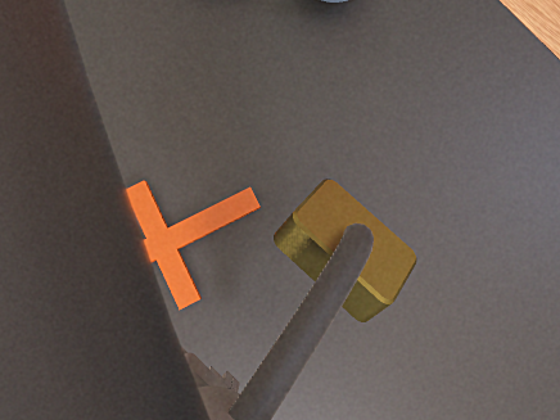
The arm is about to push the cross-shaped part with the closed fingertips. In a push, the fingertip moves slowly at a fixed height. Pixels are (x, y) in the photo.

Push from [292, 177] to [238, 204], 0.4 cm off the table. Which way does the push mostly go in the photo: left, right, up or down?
left

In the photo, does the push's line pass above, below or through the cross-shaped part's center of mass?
Through it

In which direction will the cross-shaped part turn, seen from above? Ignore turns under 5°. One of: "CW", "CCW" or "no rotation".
no rotation
